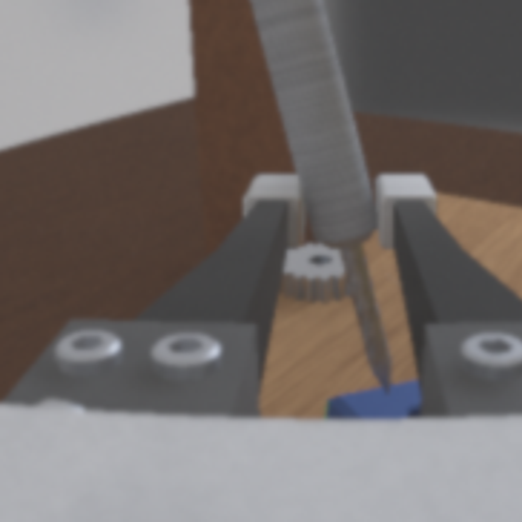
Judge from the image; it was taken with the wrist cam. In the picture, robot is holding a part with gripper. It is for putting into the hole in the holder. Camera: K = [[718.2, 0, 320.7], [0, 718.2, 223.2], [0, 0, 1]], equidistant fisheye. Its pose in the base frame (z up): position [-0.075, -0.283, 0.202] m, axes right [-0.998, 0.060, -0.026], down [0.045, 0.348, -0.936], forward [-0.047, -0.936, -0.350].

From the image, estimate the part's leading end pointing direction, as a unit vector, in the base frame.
[-0.22, 0.15, -0.96]

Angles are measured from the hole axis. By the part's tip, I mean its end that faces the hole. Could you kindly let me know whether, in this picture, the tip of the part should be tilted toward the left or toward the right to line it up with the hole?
The tip should be tilted toward the left.

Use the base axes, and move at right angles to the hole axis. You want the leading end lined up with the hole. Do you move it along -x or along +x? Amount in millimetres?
8.1 mm -x

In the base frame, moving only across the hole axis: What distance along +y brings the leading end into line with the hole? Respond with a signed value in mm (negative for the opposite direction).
+1.2

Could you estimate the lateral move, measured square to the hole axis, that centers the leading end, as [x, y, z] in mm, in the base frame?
[-8.1, 1.2, -1.1]

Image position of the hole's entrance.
(425, 416)

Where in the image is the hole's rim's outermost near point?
(423, 425)

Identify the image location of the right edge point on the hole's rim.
(442, 419)

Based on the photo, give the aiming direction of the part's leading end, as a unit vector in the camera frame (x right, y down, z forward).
[0.25, 0.95, 0.21]

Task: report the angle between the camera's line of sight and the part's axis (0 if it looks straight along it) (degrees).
63

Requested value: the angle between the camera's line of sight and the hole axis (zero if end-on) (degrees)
59

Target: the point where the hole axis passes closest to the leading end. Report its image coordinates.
(428, 399)

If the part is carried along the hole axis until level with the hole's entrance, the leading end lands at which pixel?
(385, 411)
